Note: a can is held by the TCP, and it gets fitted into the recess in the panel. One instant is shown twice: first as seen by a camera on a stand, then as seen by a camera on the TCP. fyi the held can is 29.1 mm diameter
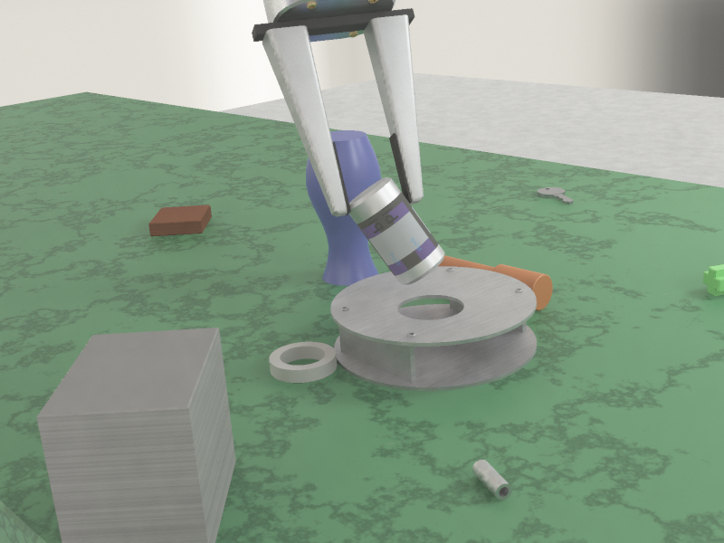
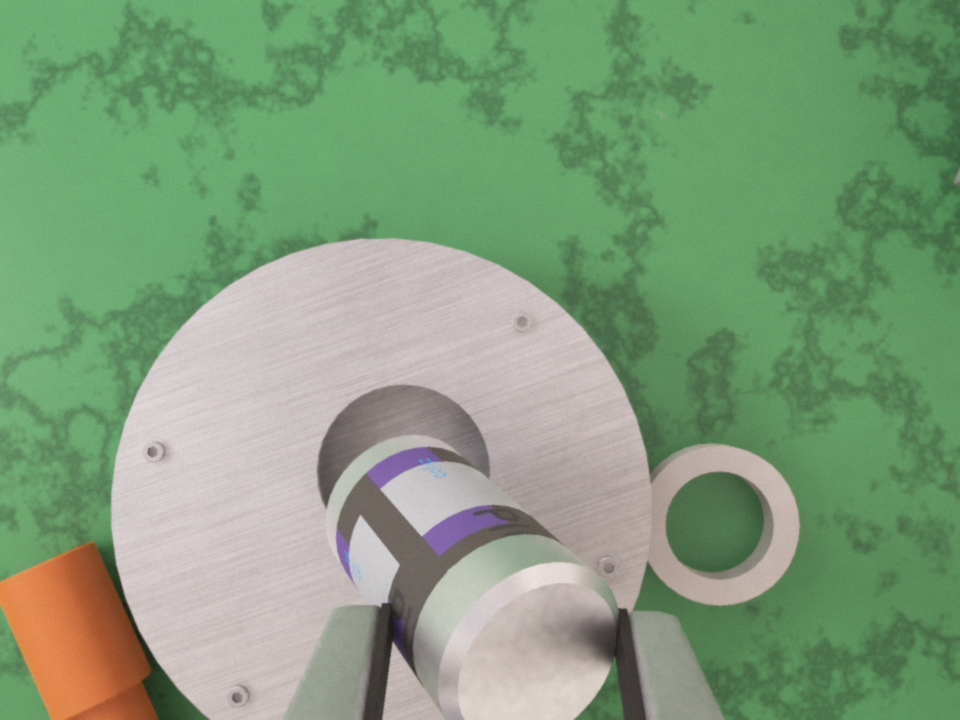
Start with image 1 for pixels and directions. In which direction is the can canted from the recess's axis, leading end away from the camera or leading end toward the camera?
toward
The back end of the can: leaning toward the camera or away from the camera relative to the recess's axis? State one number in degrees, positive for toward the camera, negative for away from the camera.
-6
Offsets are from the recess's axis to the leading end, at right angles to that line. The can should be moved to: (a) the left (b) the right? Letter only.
b
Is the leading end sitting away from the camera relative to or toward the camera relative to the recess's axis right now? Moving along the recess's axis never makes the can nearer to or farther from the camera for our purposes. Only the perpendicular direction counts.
away
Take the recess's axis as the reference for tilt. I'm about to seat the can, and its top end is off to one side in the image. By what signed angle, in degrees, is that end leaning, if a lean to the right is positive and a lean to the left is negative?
-33°
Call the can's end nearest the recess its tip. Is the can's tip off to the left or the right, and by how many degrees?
The right, 33°
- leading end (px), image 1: (424, 271)
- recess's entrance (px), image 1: (430, 307)
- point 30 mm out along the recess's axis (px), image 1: (428, 254)
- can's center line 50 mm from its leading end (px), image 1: (369, 195)
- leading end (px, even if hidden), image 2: (397, 504)
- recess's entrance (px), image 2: (403, 471)
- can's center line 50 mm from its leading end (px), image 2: (530, 654)
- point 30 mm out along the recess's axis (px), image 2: (386, 489)
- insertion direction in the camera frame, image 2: [0.01, 0.01, 1.00]
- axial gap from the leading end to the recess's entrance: 19.5 mm
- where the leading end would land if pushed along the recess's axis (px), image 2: (407, 491)
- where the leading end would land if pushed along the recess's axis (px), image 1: (426, 304)
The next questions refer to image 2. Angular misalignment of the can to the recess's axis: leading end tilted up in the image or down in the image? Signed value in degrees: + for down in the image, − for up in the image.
-17
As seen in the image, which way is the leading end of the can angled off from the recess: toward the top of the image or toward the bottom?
top
